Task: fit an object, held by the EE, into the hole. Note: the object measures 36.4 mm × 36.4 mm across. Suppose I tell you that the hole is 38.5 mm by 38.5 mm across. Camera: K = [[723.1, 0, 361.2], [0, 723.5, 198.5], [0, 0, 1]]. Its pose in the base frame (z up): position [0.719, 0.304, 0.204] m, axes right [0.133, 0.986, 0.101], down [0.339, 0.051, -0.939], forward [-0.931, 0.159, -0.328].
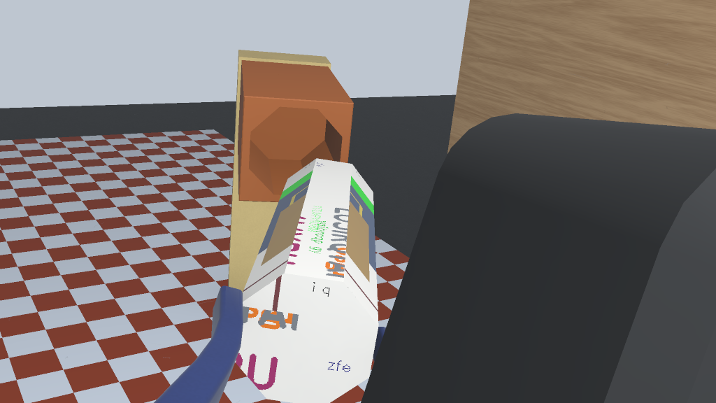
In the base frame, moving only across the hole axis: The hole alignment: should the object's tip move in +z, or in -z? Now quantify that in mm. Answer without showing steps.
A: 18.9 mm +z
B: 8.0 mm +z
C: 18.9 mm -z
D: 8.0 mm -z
A
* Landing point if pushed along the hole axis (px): (325, 196)
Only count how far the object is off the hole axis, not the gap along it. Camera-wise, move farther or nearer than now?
Nearer
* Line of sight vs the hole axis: 17°
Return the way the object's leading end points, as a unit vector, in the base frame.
[-0.99, 0.14, -0.05]
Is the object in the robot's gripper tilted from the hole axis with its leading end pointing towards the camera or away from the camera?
Away
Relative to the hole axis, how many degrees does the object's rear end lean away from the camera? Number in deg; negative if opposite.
-6
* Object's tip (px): (328, 202)
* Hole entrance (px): (295, 152)
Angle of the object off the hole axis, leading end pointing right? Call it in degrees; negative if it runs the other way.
8
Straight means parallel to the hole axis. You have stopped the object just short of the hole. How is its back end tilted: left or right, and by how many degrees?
Left, 8°
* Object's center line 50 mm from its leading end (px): (321, 242)
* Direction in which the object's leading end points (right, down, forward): [0.00, -0.28, 0.96]
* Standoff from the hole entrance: 7.8 mm
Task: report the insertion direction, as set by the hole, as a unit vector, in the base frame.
[-1.00, -0.03, 0.00]
